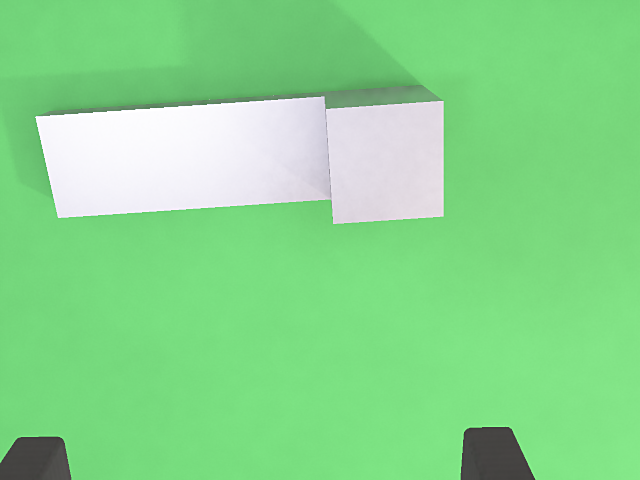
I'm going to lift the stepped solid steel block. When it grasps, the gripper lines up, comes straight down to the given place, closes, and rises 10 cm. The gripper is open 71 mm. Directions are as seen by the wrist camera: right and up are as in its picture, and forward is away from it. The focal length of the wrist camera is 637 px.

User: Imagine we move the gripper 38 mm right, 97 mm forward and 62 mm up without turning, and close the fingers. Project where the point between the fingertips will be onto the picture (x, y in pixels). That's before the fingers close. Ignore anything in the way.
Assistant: (404, 177)

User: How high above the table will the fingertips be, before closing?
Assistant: 24 mm

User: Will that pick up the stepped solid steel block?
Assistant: Yes.
